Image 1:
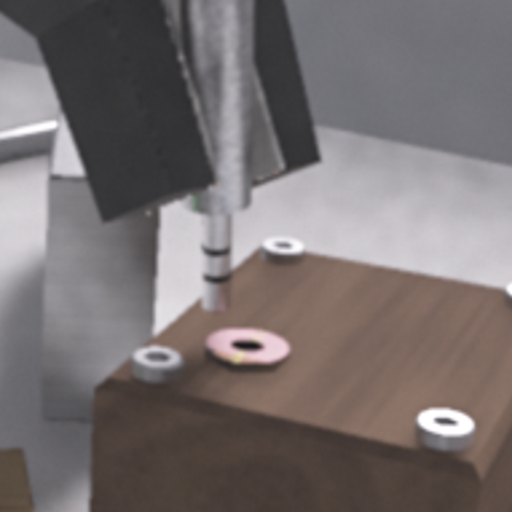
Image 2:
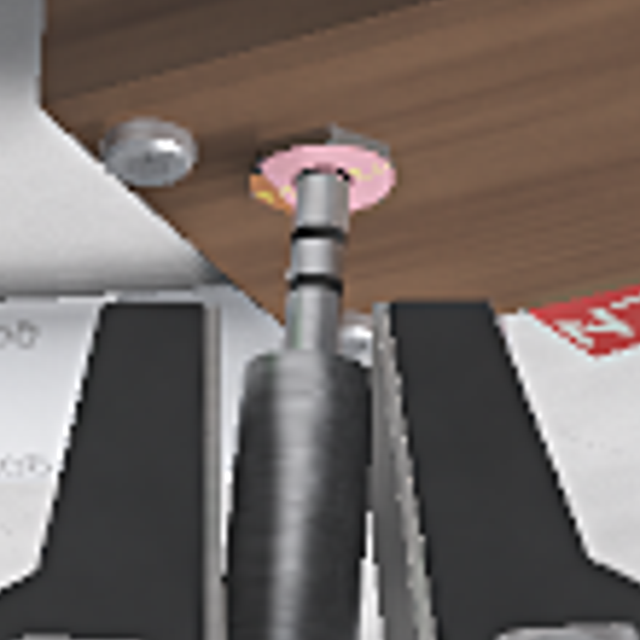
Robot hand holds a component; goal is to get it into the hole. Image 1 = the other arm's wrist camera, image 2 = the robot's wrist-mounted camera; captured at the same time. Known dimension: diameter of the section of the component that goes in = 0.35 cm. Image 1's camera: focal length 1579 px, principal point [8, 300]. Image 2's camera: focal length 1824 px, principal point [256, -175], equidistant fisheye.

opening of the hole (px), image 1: [247, 345]
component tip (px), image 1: [216, 308]
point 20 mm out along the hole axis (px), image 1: [260, 186]
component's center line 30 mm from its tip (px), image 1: [216, 71]
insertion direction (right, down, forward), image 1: [-0.02, 0.93, 0.38]
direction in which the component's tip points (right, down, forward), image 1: [0.06, 0.90, 0.43]
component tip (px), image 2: [324, 179]
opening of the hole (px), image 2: [322, 180]
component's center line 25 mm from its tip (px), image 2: [295, 545]
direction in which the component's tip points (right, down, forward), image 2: [0.08, -0.76, 0.64]
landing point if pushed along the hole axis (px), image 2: [322, 140]
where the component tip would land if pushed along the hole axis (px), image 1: [215, 331]
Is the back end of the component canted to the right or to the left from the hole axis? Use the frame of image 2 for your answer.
left
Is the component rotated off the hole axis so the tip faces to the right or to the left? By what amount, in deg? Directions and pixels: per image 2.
right, 6°
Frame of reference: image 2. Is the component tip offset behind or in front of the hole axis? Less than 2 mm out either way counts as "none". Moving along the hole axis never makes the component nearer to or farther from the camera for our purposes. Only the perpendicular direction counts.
in front
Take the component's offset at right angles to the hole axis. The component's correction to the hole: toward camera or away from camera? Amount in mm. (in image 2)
Away from camera, 5.5 mm.
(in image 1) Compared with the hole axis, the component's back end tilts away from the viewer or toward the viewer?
toward
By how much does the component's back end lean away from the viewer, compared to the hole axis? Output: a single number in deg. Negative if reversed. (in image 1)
-4
